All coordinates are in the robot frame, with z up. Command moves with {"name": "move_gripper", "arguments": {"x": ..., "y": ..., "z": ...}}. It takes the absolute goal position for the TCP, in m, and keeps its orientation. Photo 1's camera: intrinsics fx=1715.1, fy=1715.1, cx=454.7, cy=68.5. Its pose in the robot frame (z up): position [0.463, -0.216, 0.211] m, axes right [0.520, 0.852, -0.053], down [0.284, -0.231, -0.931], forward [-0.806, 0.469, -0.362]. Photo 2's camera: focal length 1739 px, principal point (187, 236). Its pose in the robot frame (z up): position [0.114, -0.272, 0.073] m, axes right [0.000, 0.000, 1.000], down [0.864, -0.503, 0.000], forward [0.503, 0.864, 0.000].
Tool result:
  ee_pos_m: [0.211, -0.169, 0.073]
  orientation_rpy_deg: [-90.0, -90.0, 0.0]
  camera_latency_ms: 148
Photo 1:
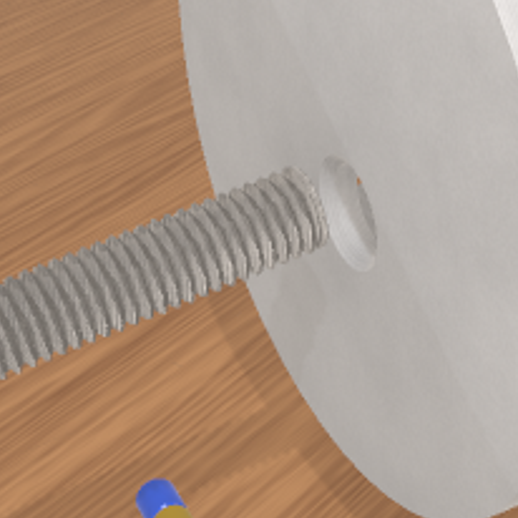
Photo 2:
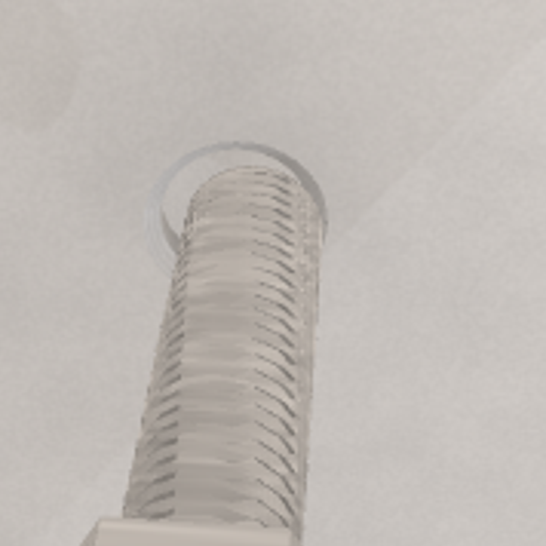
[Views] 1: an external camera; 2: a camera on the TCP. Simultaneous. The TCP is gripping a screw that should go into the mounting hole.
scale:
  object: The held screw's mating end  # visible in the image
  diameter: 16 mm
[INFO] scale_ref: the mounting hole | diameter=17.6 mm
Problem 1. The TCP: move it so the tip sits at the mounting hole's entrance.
{"name": "move_gripper", "arguments": {"x": 0.214, "y": -0.163, "z": 0.071}}
